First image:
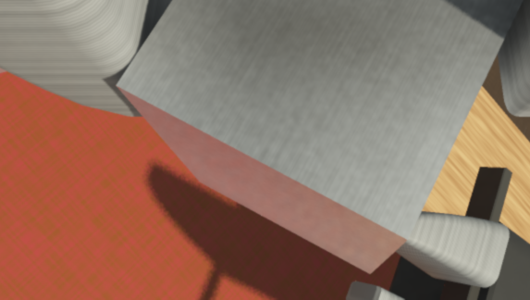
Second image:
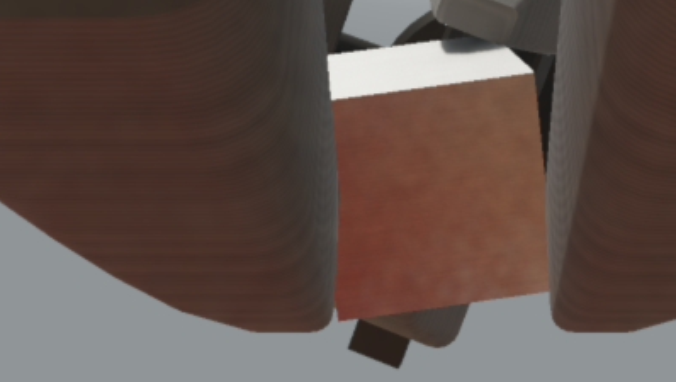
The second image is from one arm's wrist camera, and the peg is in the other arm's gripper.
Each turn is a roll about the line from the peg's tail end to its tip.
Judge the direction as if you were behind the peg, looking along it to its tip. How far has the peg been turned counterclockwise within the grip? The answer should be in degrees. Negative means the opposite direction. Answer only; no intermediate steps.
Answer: -28
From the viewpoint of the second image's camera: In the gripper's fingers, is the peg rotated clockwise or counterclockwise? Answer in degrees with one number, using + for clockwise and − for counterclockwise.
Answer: -28
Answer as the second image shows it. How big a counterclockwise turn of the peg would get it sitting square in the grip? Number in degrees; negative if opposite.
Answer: -28
